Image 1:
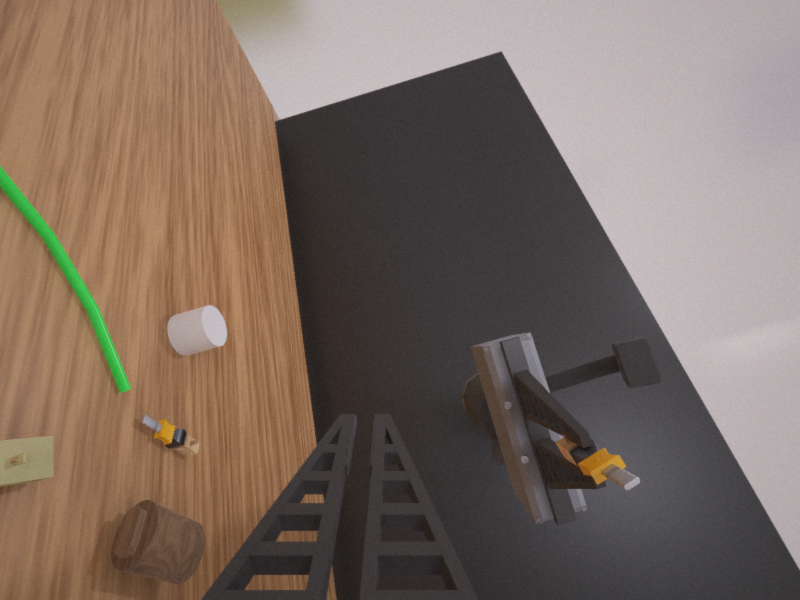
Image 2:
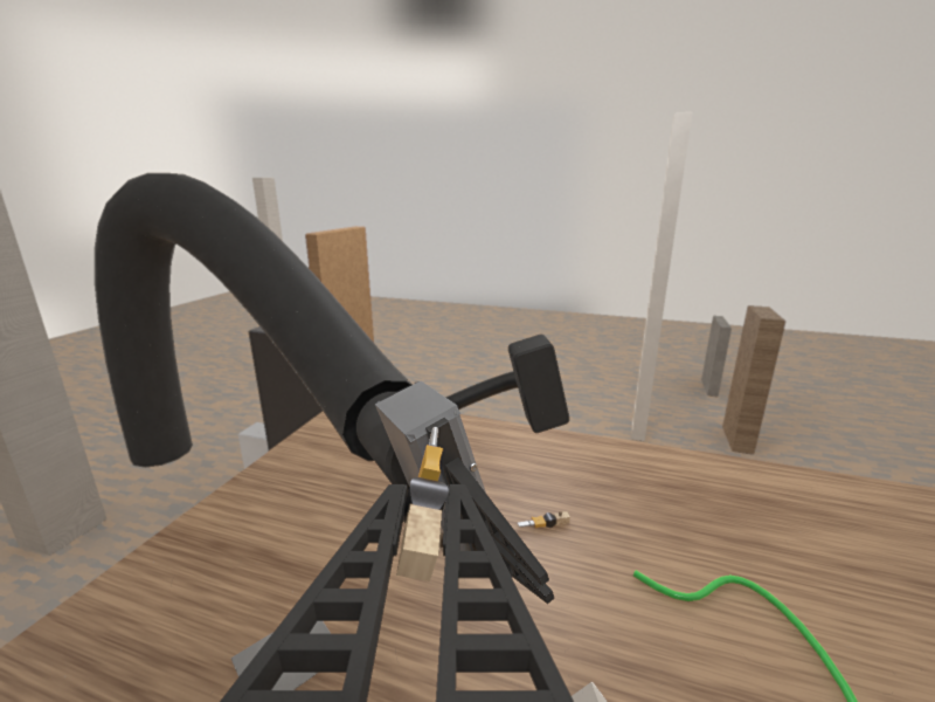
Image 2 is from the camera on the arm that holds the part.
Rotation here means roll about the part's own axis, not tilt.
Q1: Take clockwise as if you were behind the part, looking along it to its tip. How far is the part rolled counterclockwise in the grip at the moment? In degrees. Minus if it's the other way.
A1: -15

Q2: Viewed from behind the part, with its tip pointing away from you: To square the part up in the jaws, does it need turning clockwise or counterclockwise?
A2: Counterclockwise

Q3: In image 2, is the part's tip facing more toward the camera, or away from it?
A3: Away
